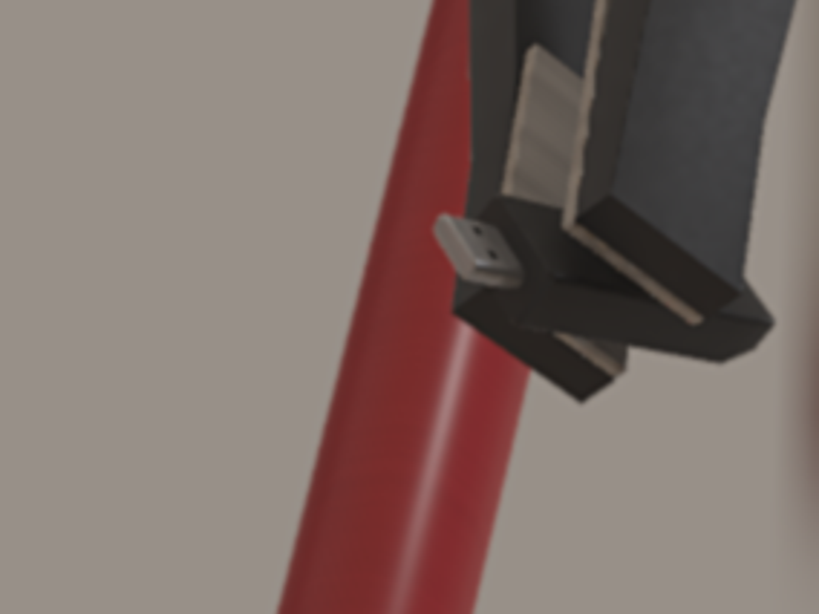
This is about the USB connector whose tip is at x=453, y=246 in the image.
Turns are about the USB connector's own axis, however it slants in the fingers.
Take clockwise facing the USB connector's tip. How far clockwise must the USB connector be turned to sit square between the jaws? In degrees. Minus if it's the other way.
+17
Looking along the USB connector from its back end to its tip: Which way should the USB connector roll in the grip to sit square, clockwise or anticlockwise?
Anticlockwise
